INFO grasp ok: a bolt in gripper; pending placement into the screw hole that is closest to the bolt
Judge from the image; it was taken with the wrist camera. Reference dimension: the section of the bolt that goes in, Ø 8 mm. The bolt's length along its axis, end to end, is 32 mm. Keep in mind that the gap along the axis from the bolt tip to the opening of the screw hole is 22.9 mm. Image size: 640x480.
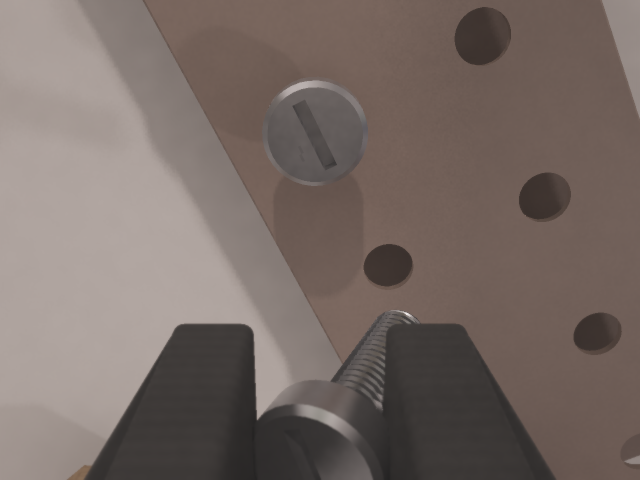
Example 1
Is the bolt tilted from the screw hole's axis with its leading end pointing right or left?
right
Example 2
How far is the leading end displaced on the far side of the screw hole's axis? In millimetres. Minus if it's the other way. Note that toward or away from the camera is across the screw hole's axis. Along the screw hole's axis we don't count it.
0.5
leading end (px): [399, 333]
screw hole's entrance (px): [388, 267]
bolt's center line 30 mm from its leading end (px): [316, 464]
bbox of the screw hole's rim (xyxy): [363, 244, 413, 289]
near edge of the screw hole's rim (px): [382, 244]
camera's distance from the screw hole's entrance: 11.6 cm
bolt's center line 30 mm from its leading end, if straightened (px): [434, 478]
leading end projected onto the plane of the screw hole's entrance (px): [384, 270]
